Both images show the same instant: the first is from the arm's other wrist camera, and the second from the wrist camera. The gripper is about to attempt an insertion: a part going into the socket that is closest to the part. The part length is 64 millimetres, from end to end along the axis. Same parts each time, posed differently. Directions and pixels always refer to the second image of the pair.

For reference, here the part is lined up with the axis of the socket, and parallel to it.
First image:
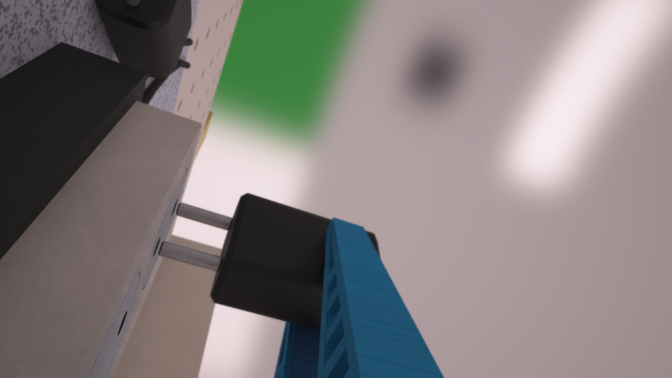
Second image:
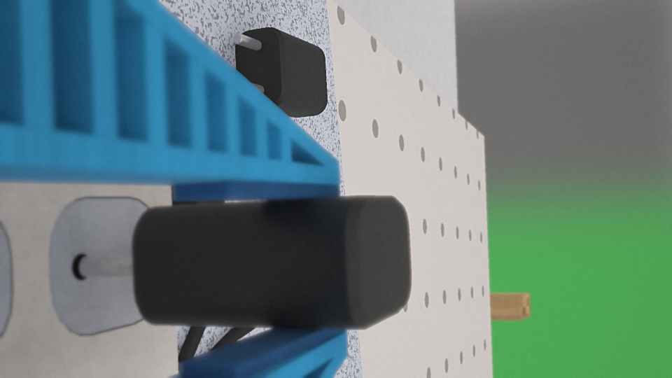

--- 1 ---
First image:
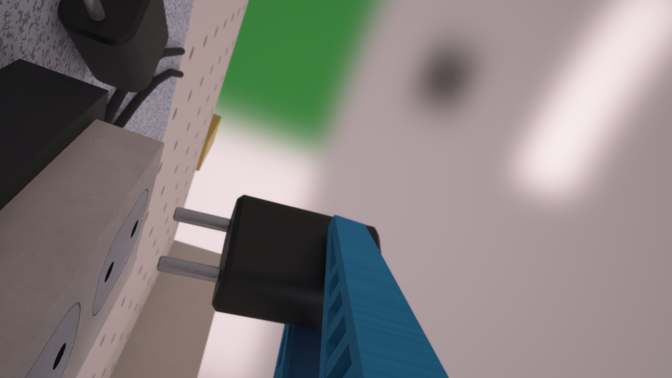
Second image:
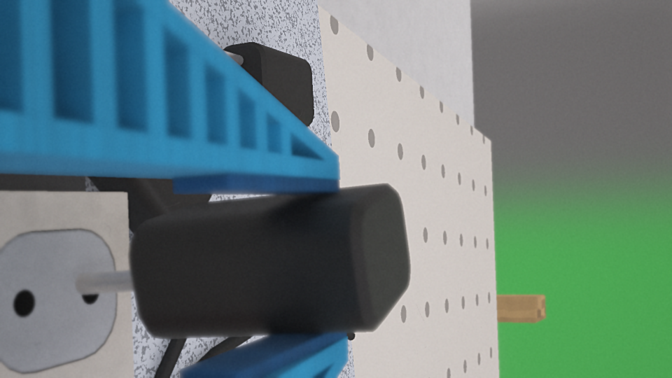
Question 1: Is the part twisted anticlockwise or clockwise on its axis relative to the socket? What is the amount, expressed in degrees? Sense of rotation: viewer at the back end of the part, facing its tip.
10° anticlockwise
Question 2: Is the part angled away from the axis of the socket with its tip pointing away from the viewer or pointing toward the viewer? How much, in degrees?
4° toward
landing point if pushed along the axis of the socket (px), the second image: [73, 272]
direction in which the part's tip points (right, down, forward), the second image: [-0.94, 0.10, 0.33]

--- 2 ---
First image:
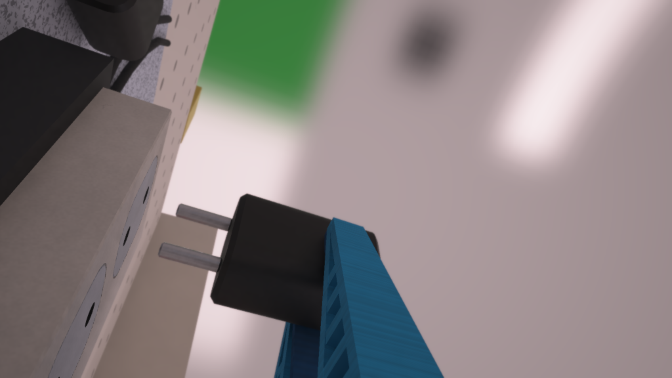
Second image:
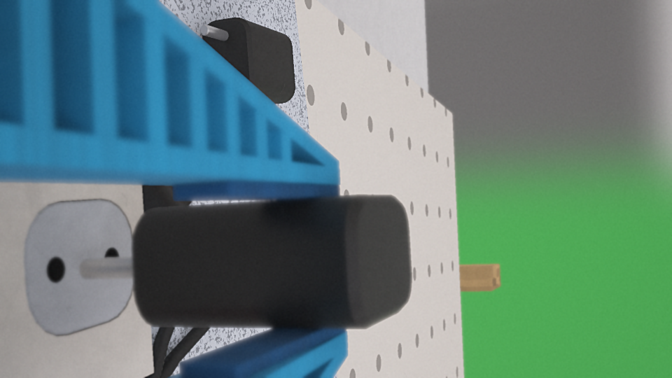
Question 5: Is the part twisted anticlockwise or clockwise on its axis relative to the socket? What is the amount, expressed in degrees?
2° clockwise
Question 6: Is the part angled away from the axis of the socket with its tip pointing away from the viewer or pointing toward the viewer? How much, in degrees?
2° away
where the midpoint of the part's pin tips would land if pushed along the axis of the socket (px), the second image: [79, 265]
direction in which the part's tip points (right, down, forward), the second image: [-0.92, 0.06, 0.38]

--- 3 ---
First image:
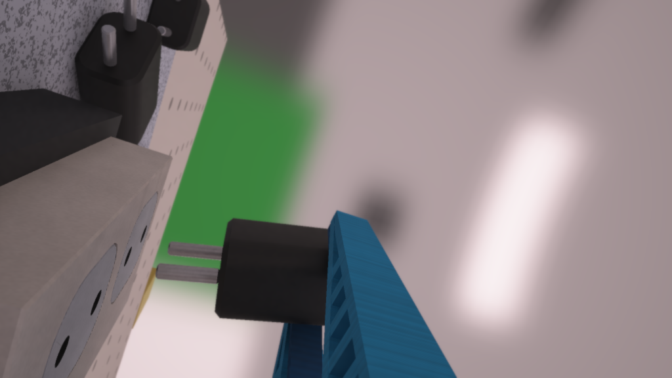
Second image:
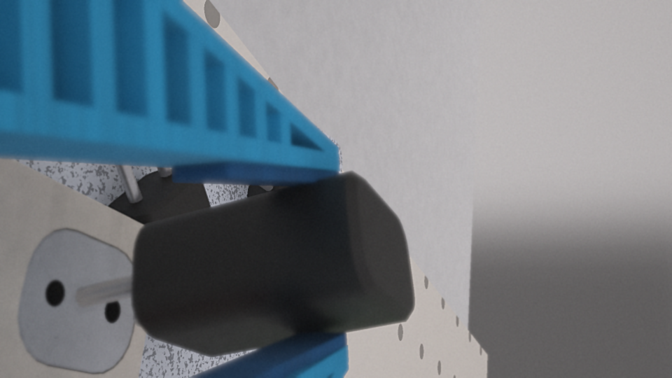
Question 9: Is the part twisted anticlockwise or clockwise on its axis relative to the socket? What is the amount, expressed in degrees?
2° clockwise
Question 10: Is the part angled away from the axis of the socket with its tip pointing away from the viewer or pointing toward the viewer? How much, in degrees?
2° toward
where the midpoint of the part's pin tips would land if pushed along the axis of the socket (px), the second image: [79, 307]
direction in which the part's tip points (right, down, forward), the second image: [-0.92, 0.23, 0.30]

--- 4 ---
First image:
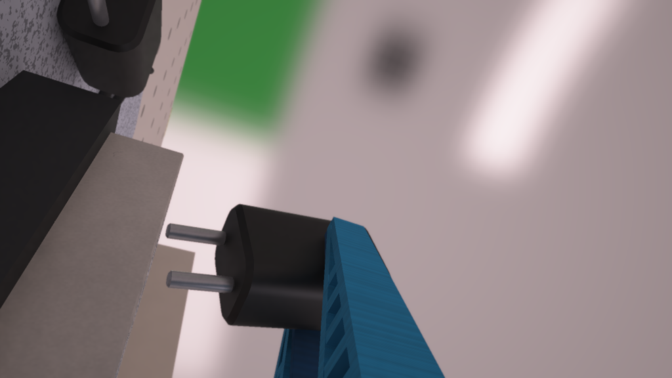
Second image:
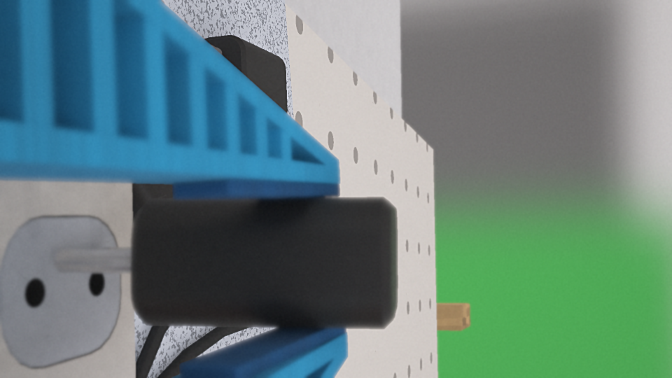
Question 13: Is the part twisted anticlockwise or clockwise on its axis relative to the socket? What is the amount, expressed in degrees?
1° clockwise
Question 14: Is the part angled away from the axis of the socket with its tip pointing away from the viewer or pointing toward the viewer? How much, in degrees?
11° toward
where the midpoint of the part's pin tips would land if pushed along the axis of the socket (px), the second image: [69, 259]
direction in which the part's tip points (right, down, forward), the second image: [-0.99, 0.01, 0.12]
